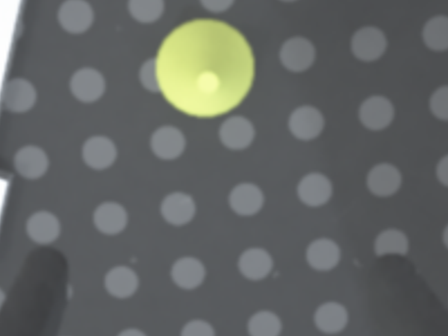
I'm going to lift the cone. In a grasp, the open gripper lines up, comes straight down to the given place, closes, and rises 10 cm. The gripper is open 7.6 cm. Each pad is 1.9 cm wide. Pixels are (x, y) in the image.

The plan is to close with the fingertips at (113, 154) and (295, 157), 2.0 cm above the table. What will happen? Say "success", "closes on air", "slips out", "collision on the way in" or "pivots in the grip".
closes on air
